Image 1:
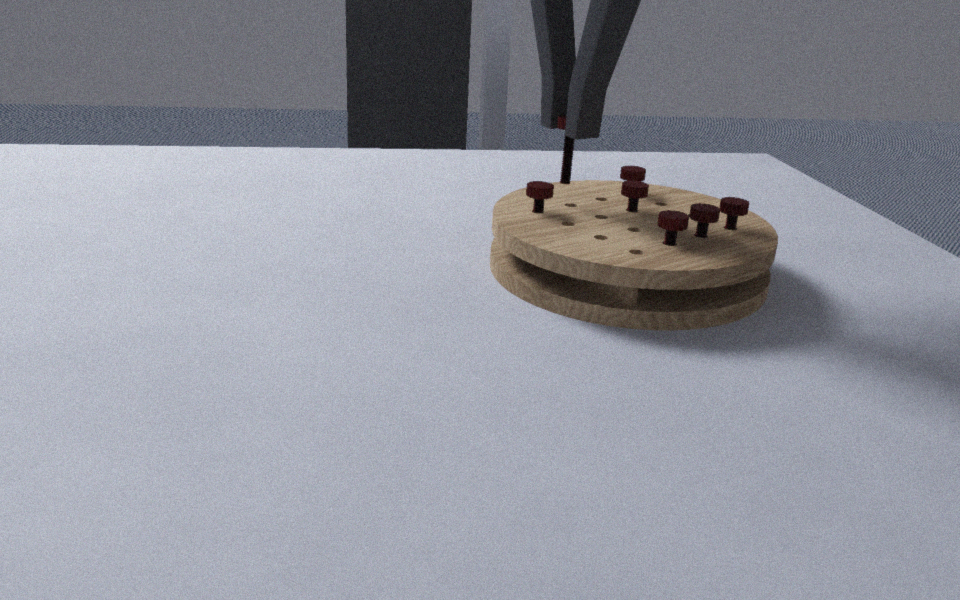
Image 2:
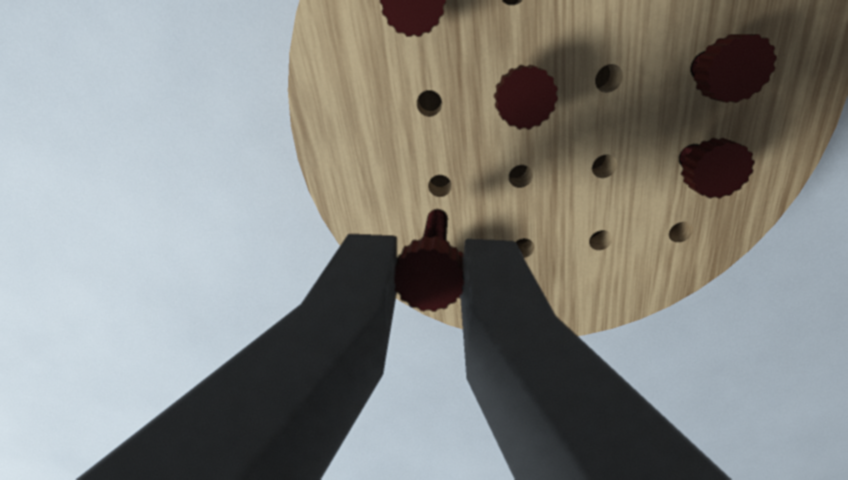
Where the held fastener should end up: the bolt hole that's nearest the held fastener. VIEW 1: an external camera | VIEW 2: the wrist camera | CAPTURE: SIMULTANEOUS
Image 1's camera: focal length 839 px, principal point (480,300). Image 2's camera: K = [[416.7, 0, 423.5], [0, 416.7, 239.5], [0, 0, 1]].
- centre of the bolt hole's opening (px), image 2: (439,186)
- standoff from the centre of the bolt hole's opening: 10.6 mm
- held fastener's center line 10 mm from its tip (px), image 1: (567,161)

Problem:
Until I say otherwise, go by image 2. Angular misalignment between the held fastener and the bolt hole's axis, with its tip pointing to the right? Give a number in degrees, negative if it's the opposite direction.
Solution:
2

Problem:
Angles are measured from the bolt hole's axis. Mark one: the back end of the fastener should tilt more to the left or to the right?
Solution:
right

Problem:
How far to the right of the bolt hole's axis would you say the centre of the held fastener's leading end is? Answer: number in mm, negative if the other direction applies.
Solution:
-0.3

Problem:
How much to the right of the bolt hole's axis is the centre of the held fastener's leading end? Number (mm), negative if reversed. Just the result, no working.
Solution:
-0.3
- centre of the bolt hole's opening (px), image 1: (570,205)
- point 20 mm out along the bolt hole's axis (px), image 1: (574,162)
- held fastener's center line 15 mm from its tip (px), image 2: (433,245)
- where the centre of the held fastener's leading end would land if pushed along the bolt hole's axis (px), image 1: (562,205)

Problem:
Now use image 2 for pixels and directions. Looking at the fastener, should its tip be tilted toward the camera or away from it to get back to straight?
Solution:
toward

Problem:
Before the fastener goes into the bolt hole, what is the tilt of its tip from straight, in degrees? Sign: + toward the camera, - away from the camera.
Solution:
-3°
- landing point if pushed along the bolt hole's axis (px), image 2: (438,201)

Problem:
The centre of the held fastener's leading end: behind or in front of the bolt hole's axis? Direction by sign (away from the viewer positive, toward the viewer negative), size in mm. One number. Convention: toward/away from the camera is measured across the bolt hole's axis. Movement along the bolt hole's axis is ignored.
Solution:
4.1

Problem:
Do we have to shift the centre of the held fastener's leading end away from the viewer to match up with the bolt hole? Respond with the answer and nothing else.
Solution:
no
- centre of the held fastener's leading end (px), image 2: (437,218)
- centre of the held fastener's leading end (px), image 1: (564,183)

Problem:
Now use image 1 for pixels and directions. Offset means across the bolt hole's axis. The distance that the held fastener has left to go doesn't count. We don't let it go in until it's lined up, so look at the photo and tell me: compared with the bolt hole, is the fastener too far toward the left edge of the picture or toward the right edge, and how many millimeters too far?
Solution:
Toward the left edge, 3.5 mm

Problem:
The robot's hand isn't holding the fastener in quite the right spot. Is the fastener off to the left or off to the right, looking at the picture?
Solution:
It's off to the left.
